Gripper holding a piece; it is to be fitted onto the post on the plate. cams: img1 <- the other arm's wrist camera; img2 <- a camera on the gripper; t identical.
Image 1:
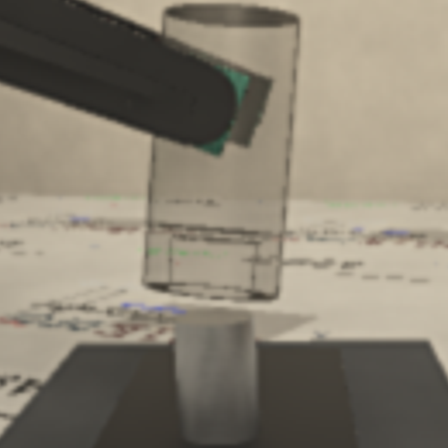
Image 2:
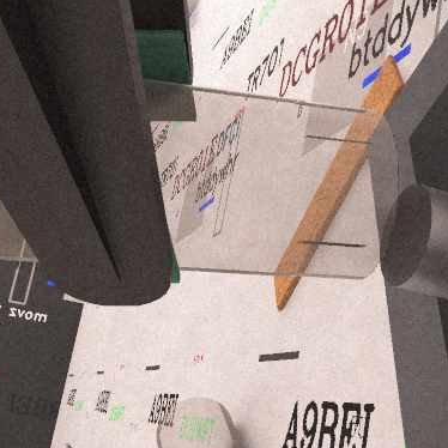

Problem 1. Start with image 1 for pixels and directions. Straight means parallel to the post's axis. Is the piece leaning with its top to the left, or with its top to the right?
Top to the right
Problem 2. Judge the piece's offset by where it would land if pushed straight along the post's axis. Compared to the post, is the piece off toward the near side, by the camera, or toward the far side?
Toward the near side, 7.1 mm.
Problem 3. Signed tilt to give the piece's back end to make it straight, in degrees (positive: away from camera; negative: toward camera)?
-5°
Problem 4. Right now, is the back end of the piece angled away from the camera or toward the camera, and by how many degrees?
Away from the camera, 5 degrees
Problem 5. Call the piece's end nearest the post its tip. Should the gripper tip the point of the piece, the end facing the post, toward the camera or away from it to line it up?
Away from it
